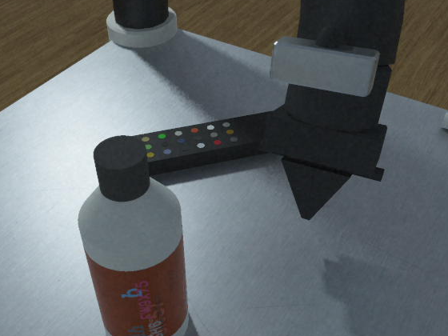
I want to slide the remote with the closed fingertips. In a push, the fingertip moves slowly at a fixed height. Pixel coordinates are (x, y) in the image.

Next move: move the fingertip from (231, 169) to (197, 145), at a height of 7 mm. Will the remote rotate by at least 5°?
Yes.
